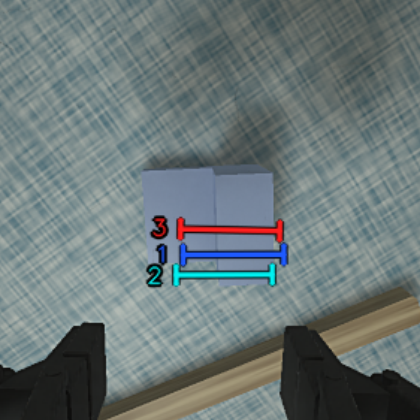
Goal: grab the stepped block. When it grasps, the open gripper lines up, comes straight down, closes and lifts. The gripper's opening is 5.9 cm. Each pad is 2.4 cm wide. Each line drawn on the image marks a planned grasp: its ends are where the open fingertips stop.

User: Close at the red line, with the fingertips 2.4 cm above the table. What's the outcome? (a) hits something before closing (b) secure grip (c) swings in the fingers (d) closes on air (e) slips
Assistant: b
